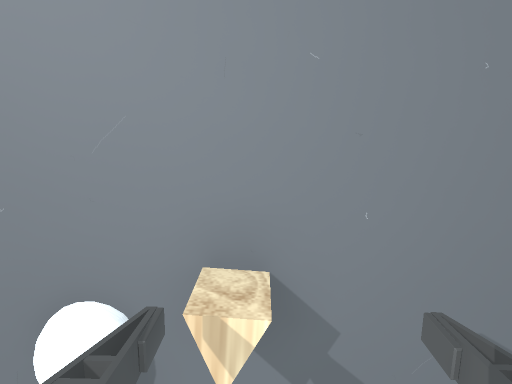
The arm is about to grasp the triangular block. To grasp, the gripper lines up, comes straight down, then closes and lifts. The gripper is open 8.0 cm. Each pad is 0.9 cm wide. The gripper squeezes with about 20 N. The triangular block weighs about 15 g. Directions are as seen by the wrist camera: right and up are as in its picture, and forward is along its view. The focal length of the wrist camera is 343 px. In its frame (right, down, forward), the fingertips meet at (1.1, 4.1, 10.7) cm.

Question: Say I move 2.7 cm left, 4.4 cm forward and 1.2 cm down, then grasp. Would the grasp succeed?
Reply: Yes.

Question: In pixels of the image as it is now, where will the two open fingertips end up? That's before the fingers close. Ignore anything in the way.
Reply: (129, 311) and (311, 314)
